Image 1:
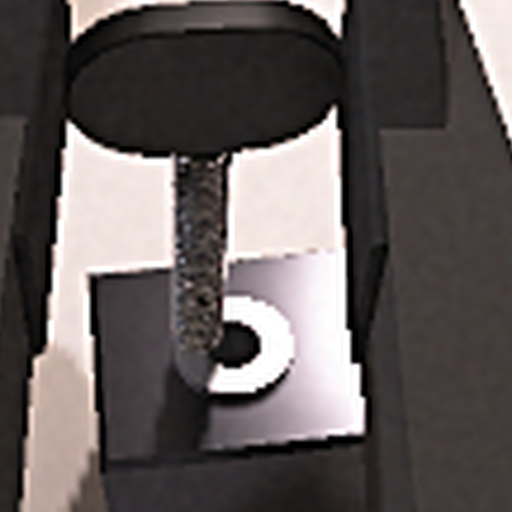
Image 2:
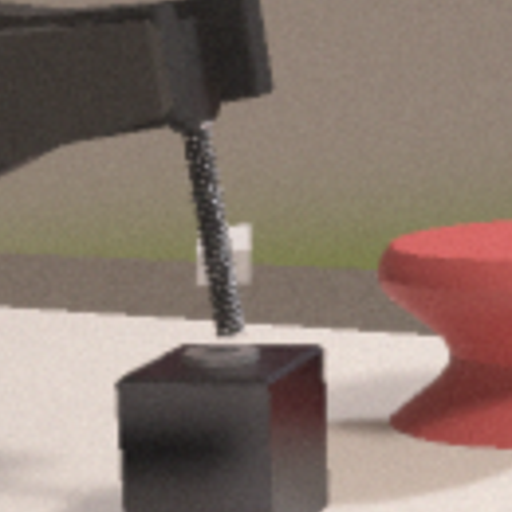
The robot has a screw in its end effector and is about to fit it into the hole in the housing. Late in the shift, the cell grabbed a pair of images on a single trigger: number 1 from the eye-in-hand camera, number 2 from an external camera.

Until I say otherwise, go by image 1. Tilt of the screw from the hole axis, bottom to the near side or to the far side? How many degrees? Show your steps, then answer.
If it were straight, the screw would be seen about 36° from end-on
It's seen about 29° from end-on
Its top leans 36 - 29 = 7° to the near side, so its bottom points to the far side
=> far side, 7°
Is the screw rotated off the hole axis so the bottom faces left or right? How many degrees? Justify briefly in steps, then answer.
Bottom at (197, 331)
30 mm back along its center line: (202, 147)
If it were straight, that would be at (182, 113)
The difference has a component of 18.5 px right
At about 12.37 px/mm, that's 18.5 / 12.37 = 1.5 mm
Its top leans asin(1.5 / 30) = 3° that way, so its bottom points left
=> left, 3°
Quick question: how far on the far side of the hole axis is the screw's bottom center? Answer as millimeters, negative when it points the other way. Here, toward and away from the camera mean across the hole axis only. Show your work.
Image 1: bottom at (197, 331), hole at (233, 344)
Image 2: bottom at (231, 335), hole at (220, 350)
Let g be the gap along the axis, d the offset away from image 1's camera, and s the offset to the right in image 1
s ≈ -3.3 mm
In image 1 it looks 1.3 mm out along the axis: 0.58 g + 0.81 d + 0.02 s = 1.3
In image 2 it looks 2.2 mm out along the axis: 0.98 g - 0.07 d - 0.16 s = 2.2
Solving: g = 1.7 mm, d = 0.4 mm
=> 0.4
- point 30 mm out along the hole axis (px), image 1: (224, 130)
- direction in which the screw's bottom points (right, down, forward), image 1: [-0.05, 0.73, 0.68]
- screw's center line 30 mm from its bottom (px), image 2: (196, 133)
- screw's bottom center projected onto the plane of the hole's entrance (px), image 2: (232, 346)
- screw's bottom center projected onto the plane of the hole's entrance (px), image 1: (198, 342)
